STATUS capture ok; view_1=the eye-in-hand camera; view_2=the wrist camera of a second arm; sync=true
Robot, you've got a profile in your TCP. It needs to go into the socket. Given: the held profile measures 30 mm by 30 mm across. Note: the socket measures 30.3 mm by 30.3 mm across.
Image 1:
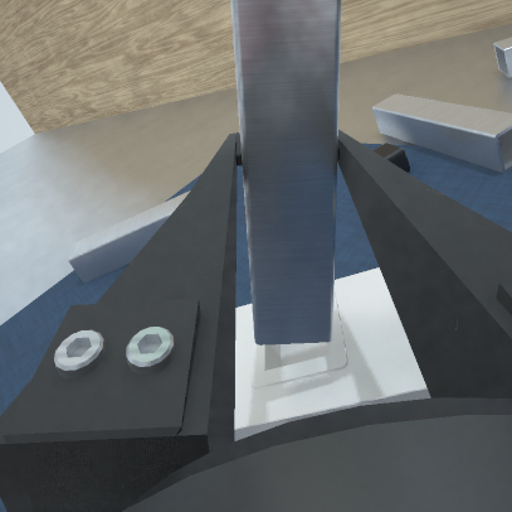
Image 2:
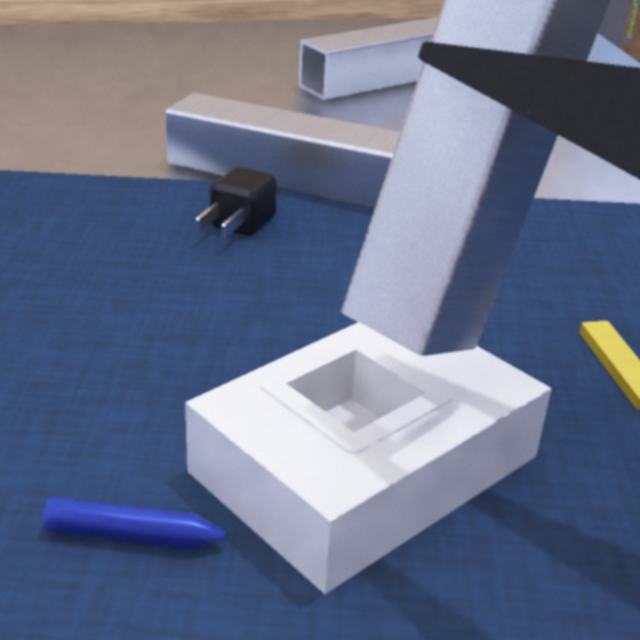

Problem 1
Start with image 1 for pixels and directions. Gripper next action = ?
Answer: Tilt the profile's tail end 19° left and 6° away from the camera, pivoting on its leading end. Roll it 4° clockwise, as seen from its tail end. Move the profile 2.1 mm left and 14.0 mm away from the camera. Then slide it straight in.
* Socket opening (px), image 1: (295, 333)
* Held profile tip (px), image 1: (290, 312)
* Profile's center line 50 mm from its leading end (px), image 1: (287, 208)
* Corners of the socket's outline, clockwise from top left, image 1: (265, 315), (322, 300), (330, 354), (264, 370)
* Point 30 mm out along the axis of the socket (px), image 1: (271, 285)
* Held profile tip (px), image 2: (408, 329)
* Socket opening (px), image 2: (355, 388)
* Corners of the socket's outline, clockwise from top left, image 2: (284, 383), (356, 349), (426, 393), (353, 432)
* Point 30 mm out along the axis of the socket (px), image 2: (362, 304)
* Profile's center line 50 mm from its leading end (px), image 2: (469, 161)
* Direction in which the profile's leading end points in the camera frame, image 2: [-0.27, 0.90, 0.33]
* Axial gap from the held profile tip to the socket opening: 25.0 mm
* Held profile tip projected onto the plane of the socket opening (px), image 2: (400, 399)
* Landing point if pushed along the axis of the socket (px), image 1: (311, 354)

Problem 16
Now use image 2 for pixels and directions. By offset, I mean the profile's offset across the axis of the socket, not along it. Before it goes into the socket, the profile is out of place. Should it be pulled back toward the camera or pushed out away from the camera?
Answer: Pushed out

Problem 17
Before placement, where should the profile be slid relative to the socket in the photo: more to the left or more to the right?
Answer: It should be slid more to the left.

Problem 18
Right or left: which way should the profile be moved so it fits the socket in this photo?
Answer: left
